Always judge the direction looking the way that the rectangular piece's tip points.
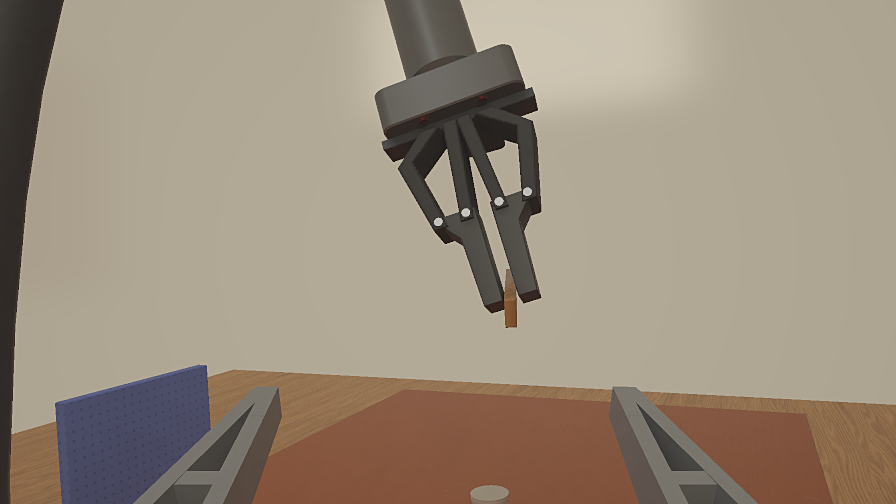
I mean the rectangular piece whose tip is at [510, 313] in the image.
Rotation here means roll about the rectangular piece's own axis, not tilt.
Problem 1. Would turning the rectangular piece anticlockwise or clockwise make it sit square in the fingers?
Clockwise

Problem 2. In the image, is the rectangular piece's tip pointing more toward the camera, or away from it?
Toward
